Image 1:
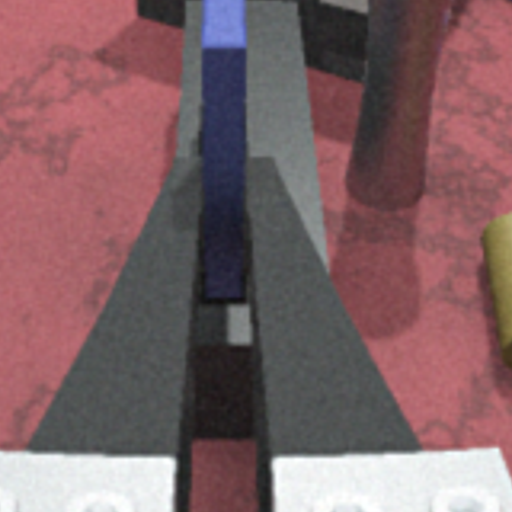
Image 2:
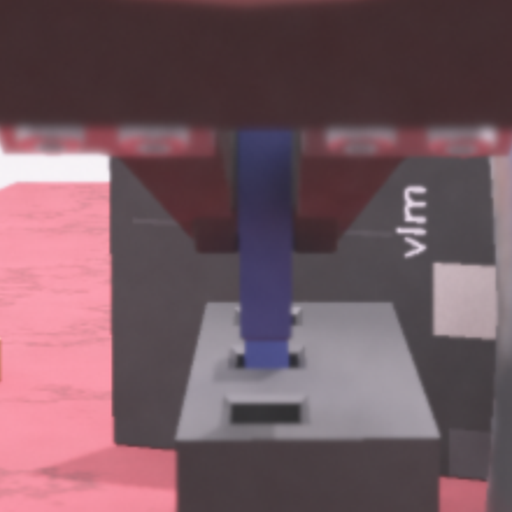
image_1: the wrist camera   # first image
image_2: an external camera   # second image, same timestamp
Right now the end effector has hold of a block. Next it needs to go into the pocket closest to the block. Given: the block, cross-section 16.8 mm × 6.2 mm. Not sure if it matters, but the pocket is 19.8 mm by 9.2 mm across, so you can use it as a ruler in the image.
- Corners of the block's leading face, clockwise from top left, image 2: (245, 322), (287, 322), (288, 340), (244, 341)
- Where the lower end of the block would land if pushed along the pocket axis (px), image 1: (223, 305)
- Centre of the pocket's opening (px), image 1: (222, 264)

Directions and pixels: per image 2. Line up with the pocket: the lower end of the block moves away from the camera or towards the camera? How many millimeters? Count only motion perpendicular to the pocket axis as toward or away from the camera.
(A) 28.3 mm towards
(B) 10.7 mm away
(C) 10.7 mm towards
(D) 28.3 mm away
B

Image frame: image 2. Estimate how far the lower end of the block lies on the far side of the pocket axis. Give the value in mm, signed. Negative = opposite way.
-10.7
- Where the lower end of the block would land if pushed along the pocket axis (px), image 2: (266, 424)
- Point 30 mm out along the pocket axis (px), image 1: (222, 149)
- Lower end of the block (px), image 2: (266, 331)
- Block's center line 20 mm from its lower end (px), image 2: (265, 169)

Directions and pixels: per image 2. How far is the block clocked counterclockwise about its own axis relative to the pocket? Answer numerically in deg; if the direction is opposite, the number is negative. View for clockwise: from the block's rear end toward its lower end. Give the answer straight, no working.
0

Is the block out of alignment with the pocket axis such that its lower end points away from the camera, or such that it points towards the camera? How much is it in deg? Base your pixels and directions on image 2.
0°
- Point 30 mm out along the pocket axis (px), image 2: (264, 176)
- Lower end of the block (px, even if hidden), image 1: (223, 264)
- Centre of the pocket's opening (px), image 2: (265, 409)
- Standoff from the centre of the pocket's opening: 11.7 mm
